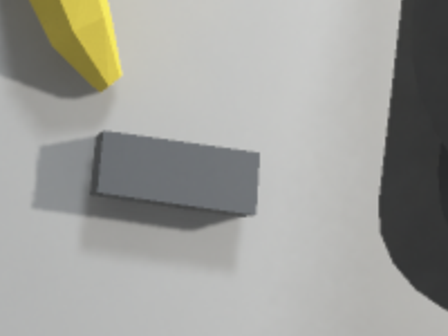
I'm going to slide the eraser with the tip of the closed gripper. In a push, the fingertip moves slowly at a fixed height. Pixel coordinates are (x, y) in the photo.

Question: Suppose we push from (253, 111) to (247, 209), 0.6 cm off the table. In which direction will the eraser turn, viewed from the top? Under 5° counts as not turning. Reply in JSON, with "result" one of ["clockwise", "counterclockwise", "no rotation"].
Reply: {"result": "clockwise"}
